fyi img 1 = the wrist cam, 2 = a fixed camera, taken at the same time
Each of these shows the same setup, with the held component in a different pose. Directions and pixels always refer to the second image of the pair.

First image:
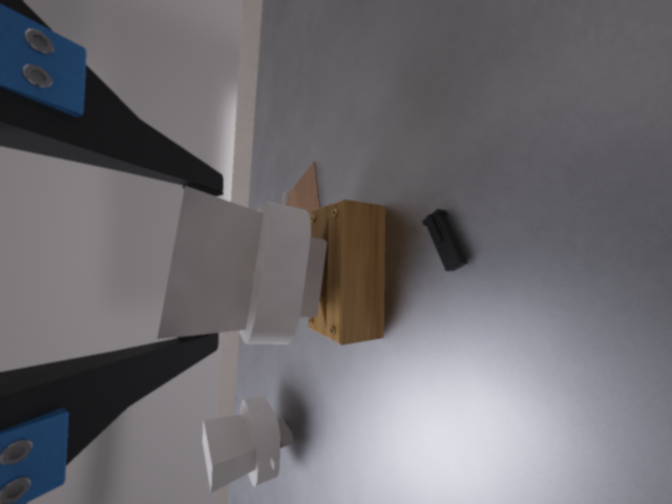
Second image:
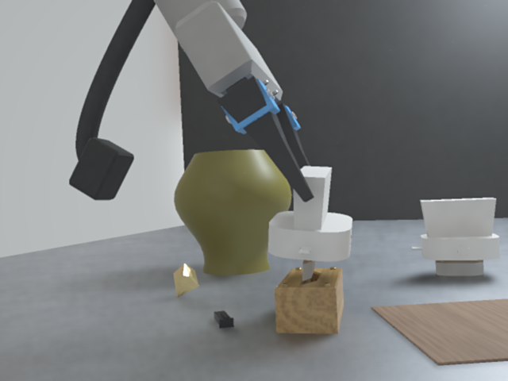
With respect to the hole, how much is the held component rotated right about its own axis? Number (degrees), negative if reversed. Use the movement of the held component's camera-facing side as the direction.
0

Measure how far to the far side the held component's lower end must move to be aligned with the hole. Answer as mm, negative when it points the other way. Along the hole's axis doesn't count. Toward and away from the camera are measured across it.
-4

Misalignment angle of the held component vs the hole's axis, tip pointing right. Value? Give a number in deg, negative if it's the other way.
-5

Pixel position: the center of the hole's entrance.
(311,276)

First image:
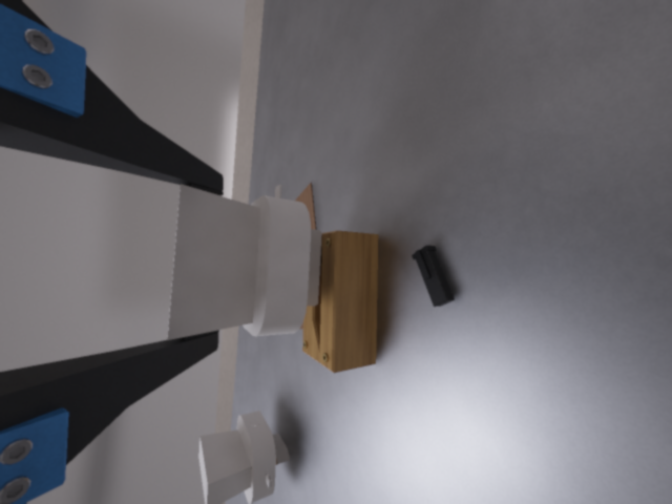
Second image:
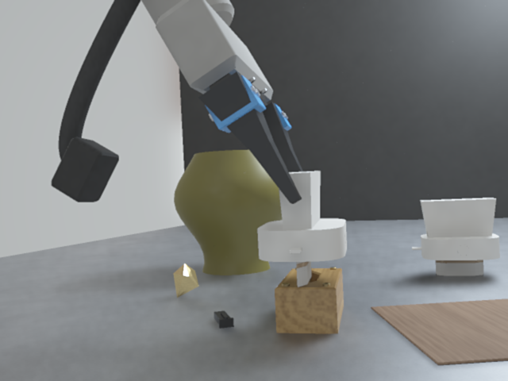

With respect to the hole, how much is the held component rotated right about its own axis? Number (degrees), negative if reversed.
0

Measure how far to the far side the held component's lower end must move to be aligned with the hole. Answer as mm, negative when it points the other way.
+15

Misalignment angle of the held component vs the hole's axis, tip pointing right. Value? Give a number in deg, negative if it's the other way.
0

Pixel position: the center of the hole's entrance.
(311,276)
